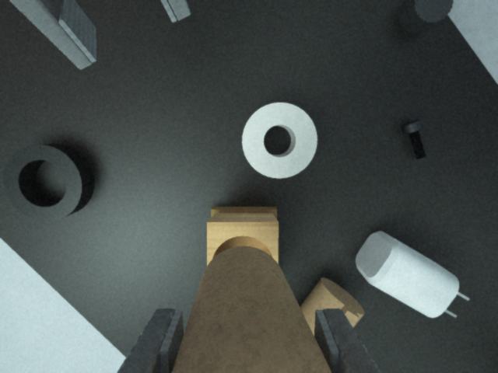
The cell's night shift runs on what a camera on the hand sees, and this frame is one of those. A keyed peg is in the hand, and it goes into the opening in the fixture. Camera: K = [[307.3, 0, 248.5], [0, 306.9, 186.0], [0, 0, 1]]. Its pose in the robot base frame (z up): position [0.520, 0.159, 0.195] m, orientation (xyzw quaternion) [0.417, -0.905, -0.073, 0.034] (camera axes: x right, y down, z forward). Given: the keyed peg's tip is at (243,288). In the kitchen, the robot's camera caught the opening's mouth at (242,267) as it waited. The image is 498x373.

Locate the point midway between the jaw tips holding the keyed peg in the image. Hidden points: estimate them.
(249,350)
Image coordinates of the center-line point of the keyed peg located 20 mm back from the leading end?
(245,312)
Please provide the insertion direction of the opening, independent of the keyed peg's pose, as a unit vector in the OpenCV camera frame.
[0.00, -0.03, 1.00]
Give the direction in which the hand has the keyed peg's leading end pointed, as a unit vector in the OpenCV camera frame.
[-0.05, -0.04, 1.00]
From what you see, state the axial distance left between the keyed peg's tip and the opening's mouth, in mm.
42
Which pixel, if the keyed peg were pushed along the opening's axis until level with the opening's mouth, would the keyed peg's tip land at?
(244,258)
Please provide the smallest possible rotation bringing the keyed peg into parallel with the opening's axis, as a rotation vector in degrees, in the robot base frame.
[-2, 2, 0]
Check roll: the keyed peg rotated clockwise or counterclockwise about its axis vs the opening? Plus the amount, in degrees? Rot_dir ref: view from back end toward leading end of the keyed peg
0.0°
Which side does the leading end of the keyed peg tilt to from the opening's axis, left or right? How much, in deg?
2.7° left
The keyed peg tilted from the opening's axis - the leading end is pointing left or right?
Left
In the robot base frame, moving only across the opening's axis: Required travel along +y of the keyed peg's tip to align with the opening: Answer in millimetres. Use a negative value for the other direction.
4
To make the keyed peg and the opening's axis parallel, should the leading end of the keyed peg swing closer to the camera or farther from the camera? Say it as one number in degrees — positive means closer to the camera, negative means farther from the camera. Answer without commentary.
-0.3
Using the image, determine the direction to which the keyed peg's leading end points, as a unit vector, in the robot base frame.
[-0.06, 0.11, -0.99]
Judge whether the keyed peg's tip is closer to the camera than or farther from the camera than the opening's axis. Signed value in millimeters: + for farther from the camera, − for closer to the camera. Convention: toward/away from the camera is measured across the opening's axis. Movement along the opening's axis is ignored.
-5
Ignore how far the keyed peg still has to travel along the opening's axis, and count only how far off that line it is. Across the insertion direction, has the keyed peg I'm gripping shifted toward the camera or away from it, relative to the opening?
It has shifted toward the camera.
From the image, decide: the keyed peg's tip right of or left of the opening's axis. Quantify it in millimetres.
1 mm right
